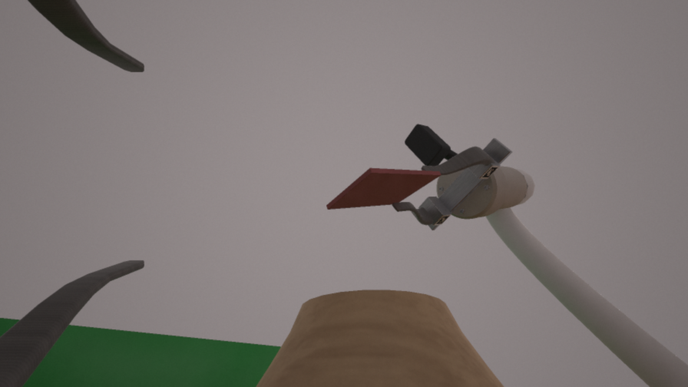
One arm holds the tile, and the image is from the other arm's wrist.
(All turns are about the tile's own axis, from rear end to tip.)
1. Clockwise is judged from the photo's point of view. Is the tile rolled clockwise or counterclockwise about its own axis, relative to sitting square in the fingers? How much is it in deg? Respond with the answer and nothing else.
clockwise, 16 degrees
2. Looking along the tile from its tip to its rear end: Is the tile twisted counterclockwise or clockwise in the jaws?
clockwise
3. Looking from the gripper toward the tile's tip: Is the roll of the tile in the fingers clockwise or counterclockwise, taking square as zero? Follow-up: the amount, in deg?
counterclockwise, 16 degrees
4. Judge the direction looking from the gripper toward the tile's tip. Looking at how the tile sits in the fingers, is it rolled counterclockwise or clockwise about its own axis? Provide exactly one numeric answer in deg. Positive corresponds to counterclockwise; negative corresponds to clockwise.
+16
